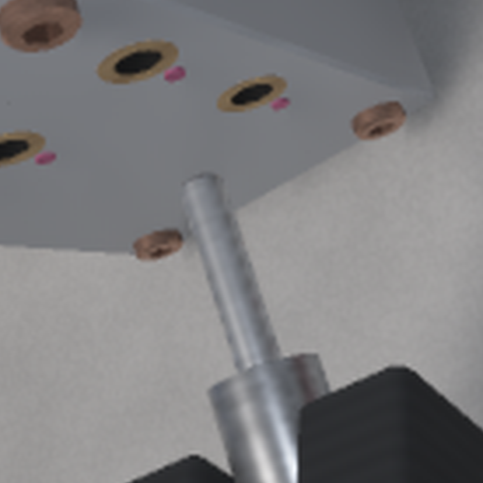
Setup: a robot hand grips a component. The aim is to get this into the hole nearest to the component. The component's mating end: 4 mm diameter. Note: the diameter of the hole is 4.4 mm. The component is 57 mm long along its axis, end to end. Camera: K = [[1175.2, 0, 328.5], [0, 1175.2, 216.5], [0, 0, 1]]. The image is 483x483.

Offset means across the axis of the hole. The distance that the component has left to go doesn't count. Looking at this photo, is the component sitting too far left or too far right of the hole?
It's sitting too far right.
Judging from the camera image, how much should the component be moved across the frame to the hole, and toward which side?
1.9 mm toward the left
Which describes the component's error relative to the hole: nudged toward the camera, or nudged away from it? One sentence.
It's nudged away from the camera.
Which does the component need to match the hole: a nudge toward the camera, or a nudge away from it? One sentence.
It needs a nudge toward the camera.
